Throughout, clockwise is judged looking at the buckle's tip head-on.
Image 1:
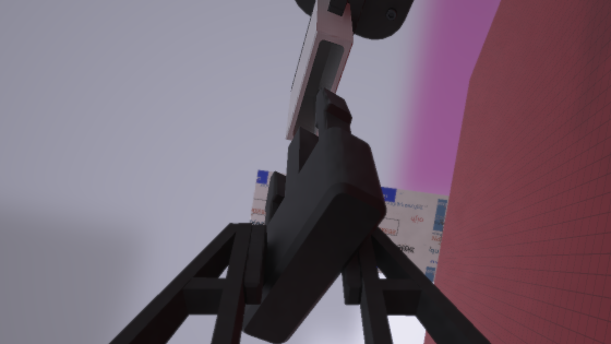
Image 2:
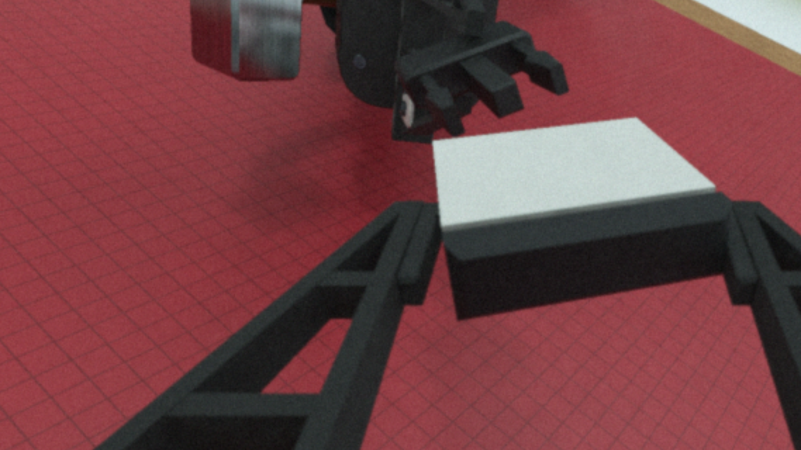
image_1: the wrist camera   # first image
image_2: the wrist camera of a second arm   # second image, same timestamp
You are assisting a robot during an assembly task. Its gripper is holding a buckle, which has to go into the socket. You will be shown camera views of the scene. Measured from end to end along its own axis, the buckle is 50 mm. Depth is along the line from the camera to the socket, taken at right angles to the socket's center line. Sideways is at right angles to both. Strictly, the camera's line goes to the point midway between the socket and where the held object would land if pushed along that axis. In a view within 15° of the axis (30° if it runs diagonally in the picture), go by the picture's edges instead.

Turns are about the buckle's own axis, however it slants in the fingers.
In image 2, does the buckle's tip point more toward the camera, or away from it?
toward
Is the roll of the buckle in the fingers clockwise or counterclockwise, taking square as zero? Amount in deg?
counterclockwise, 28°
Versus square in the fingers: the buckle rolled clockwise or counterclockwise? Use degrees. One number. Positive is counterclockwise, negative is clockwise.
28
